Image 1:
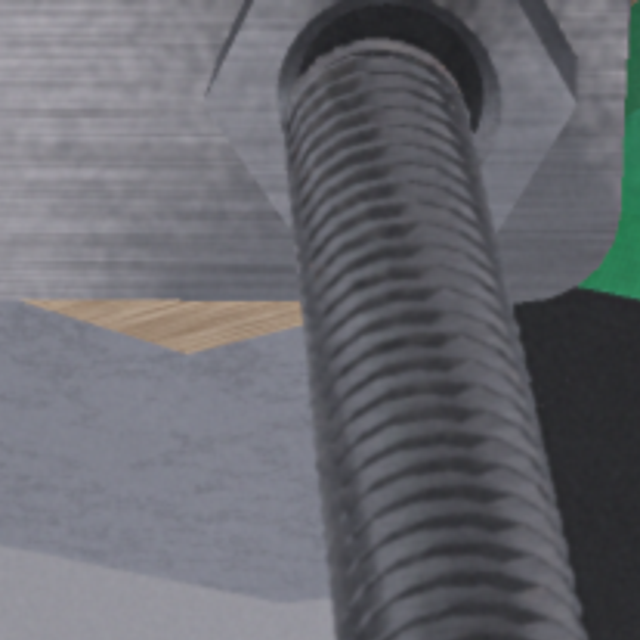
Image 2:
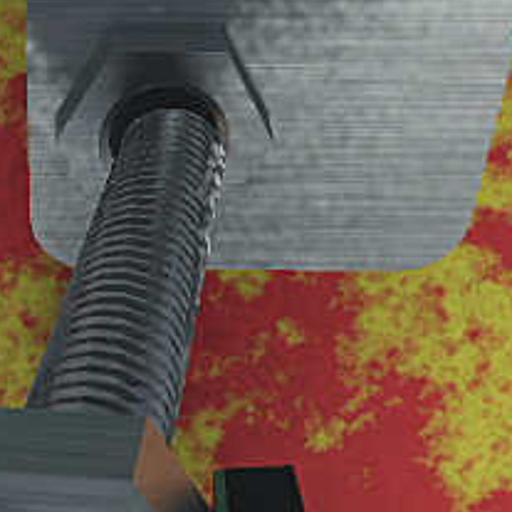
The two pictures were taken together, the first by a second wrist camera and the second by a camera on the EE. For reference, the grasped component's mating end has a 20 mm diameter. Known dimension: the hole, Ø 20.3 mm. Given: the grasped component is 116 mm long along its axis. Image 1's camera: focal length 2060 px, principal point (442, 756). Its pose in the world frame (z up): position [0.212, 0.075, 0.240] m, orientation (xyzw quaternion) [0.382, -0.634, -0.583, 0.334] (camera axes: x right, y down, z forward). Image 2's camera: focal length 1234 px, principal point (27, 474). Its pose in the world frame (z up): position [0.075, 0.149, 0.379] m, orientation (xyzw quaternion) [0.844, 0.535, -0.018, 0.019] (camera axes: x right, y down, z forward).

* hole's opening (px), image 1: (389, 104)
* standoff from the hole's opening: 5 mm
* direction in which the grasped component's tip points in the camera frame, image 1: [-0.11, -0.72, 0.68]
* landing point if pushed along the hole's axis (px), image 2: (170, 145)
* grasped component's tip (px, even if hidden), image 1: (374, 121)
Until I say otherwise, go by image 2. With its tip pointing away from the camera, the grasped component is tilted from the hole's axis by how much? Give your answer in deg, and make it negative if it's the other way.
6
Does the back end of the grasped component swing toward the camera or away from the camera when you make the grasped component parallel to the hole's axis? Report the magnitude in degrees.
away, 6 deg
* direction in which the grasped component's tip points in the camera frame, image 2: [0.20, -0.61, 0.77]
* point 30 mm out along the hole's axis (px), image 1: (367, 238)
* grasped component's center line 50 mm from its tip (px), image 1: (422, 410)
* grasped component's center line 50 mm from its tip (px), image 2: (133, 295)
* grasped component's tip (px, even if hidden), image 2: (171, 158)
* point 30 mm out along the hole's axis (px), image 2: (169, 232)
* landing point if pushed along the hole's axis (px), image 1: (378, 101)
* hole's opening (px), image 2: (163, 143)
